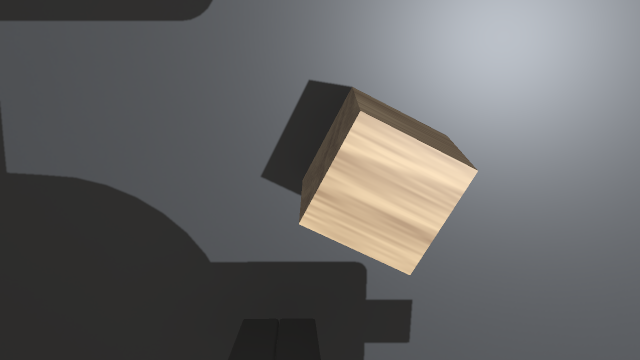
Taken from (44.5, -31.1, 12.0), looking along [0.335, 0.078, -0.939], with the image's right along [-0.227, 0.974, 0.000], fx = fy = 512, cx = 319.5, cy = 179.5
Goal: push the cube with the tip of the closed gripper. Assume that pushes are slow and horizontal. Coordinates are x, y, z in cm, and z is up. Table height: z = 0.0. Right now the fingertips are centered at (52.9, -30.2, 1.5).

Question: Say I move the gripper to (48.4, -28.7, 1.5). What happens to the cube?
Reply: It slides, and turns counterclockwise by about 25° (seen from above).
